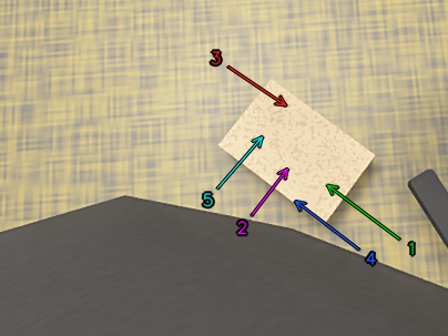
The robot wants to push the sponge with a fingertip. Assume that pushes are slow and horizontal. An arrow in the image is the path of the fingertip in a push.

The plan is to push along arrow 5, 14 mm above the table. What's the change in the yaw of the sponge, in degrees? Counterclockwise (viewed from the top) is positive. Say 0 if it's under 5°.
-33
